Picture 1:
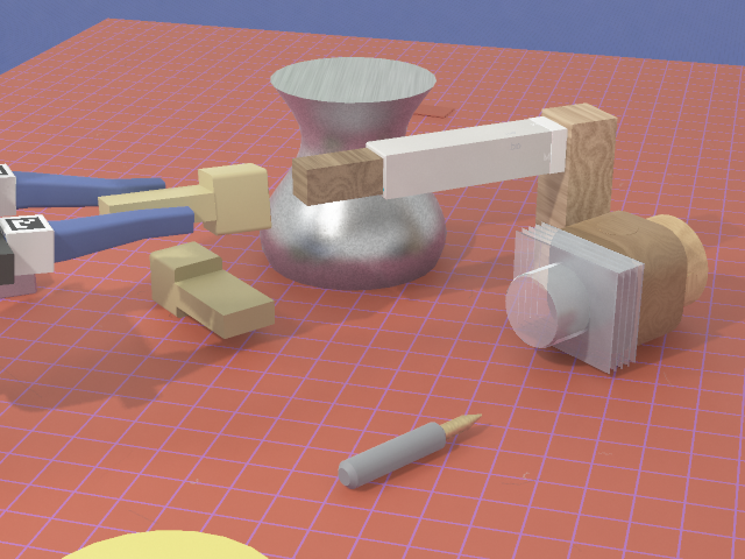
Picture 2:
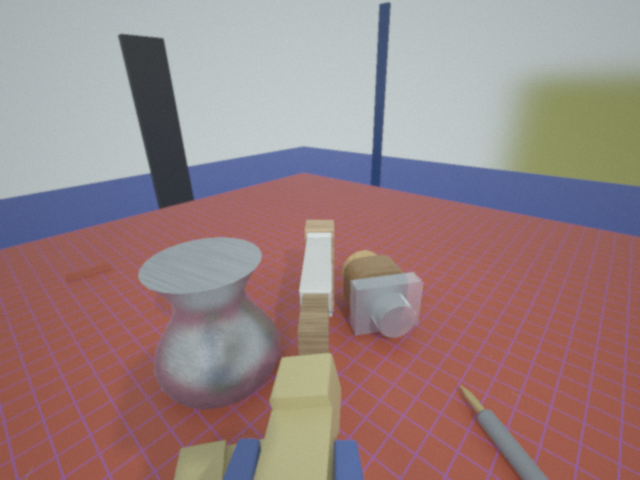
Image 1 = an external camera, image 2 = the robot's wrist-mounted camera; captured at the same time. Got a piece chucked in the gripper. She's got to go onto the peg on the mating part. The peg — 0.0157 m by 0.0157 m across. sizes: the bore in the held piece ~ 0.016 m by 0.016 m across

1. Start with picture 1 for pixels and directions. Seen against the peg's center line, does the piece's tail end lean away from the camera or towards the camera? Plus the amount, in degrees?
4 degrees away
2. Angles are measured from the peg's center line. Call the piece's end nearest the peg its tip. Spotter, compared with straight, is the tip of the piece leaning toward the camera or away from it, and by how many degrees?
Toward the camera, 4°
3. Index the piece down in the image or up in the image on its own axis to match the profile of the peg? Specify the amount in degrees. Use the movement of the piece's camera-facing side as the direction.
12 degrees down
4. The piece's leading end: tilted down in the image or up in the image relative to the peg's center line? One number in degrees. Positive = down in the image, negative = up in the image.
+1
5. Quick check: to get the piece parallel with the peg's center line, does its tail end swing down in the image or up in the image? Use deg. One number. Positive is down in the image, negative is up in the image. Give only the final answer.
+1
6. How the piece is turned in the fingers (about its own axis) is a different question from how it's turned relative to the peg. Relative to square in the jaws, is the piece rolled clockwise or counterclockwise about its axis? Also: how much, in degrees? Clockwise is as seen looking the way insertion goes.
12 degrees counterclockwise
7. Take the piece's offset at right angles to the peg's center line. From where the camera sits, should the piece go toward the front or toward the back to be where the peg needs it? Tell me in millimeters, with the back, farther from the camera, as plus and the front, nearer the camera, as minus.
-1.4 mm
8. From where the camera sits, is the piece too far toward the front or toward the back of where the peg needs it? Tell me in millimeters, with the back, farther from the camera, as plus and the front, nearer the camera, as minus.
+1.4 mm
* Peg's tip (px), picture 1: (299, 182)
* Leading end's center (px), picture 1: (261, 195)
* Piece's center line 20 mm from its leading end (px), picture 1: (213, 201)
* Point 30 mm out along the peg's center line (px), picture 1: (230, 192)
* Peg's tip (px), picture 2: (313, 343)
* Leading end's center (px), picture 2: (311, 374)
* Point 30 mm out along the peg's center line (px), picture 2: (310, 392)
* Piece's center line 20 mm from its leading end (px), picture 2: (305, 412)
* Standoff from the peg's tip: 16.9 mm
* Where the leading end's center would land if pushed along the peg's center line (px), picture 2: (313, 348)
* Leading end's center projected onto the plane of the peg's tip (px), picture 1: (299, 189)
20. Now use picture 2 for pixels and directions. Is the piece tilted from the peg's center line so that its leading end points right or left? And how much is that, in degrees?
4 degrees right
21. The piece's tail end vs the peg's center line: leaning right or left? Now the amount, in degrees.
4 degrees left
